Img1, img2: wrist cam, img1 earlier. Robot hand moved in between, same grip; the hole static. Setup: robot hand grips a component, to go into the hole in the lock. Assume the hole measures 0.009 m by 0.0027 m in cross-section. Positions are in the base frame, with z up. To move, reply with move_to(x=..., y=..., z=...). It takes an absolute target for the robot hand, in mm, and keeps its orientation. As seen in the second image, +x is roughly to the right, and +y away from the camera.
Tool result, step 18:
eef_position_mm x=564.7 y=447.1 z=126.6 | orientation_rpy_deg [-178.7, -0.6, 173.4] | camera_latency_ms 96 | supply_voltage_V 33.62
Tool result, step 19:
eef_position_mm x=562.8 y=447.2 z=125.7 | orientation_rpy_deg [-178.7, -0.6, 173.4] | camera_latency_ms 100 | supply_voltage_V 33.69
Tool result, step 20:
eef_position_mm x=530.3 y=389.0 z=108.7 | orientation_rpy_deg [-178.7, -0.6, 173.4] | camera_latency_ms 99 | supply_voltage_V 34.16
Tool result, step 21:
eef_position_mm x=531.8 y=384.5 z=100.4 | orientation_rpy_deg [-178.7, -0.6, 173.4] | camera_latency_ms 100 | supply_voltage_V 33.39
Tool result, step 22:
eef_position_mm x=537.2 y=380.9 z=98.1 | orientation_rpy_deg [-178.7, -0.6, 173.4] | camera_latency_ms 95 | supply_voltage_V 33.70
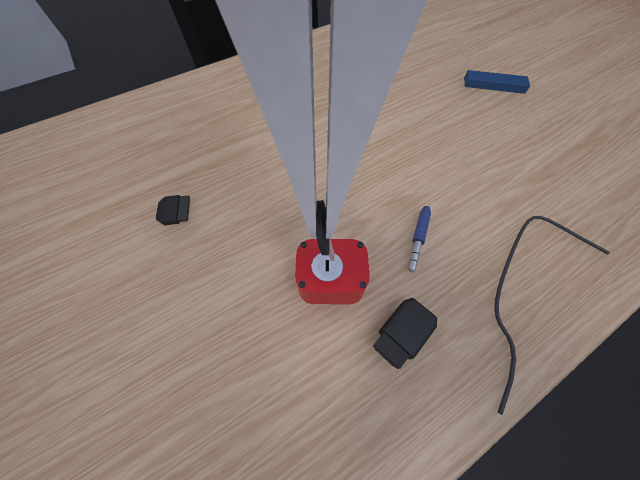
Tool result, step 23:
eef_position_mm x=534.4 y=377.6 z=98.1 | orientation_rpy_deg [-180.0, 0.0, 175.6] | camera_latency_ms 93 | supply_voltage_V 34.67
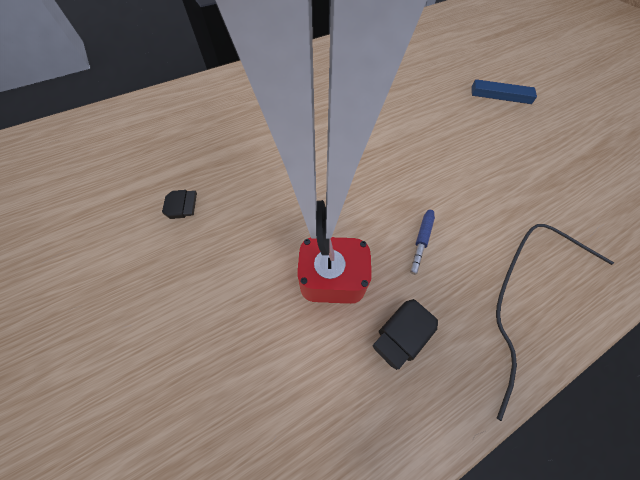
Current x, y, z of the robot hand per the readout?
x=534.4 y=377.6 z=98.1
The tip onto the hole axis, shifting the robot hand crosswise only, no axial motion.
move_to(x=533.1, y=381.0, z=98.1)
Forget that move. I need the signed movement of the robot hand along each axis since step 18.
x=-30.3 y=-69.5 z=-28.5
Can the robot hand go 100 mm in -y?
move_to(x=534.4, y=277.6, z=98.1)
